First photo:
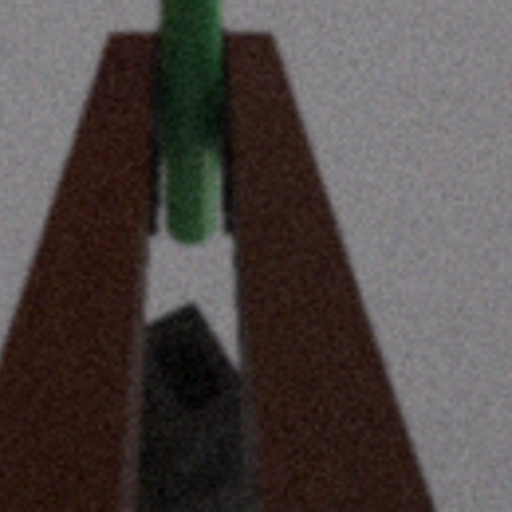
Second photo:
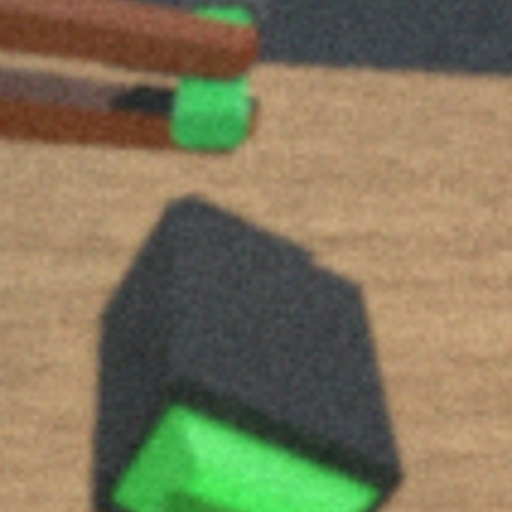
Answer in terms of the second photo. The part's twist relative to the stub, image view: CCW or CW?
CW
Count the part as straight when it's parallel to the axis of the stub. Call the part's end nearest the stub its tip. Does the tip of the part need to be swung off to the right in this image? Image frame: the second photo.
Yes.
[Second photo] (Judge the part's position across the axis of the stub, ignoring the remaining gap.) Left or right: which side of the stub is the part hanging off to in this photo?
right
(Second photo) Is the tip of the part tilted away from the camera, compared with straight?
No
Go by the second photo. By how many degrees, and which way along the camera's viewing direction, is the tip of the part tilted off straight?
4° toward the camera
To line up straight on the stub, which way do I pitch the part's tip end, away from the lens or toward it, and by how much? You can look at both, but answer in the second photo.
Away from the lens, 4°
